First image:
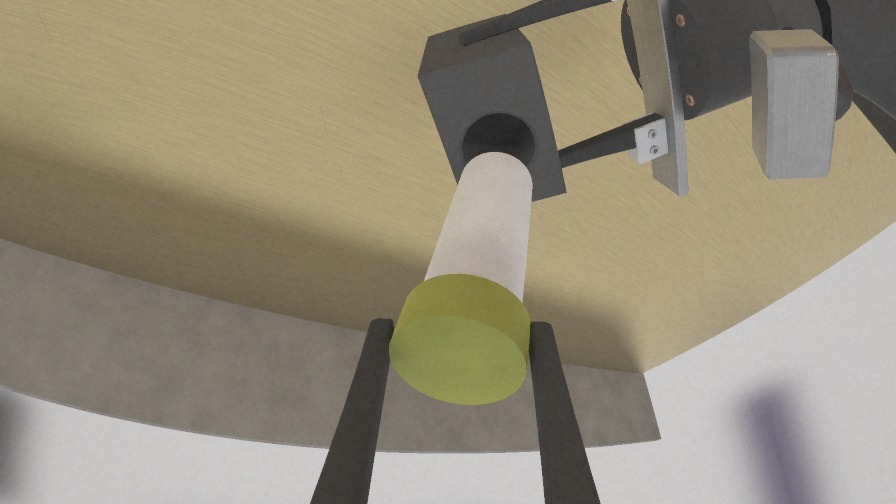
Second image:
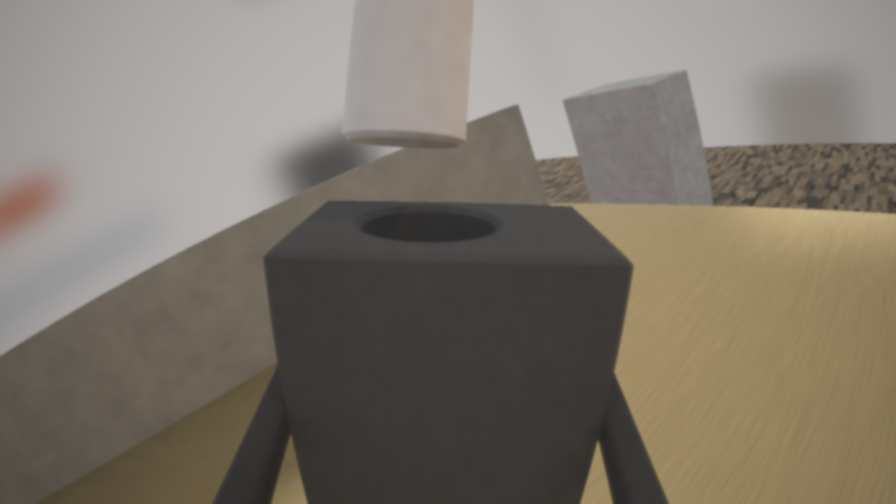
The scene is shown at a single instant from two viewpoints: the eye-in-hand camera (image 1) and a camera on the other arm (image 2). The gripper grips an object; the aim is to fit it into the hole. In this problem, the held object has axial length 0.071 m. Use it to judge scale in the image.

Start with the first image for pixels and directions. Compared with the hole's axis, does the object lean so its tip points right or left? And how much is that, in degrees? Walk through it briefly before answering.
Tip at [496, 183]
50 mm back along its center line: [473, 291]
If it were straight, that would be at [514, 290]
The difference has a component of 40.7 px left
At about 4.51 px/mm, that's 40.7 / 4.51 = 9.0 mm
Its rear end leans asin(9.0 / 50) = 10° that way, so its tip points right
Final answer: right, 10°
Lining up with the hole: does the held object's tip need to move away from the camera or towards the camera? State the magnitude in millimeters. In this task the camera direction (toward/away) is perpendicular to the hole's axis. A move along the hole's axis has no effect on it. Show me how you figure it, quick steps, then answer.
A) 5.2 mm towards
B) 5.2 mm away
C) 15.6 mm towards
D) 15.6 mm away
The first image: tip at [496, 183], hole at [499, 148]
The second image: tip at [403, 143], hole at [428, 220]
Let g be the gap along the axis, d the offset away from the first image's camera, and s the offset to the right in the first image
s ≈ -2.8 mm
In the first image it looks 10.2 mm out along the axis: 0.41 g + 0.91 d + 0.02 s = 10.2
In the second image it looks 13.9 mm out along the axis: 0.97 g + 0.03 d - 0.25 s = 13.9
Solving: g = 13.4 mm, d = 5.2 mm
Final answer: A
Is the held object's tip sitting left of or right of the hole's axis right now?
left
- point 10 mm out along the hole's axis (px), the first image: [501, 161]
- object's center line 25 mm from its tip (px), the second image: [413, 13]
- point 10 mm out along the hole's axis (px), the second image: [429, 165]
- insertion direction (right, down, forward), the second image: [-0.02, 0.95, 0.31]
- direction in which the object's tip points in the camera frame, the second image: [-0.06, 0.99, 0.14]
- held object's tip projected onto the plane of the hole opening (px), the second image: [403, 215]
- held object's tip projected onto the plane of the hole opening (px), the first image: [493, 164]
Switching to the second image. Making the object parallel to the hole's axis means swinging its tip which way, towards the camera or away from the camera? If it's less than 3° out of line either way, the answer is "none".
away
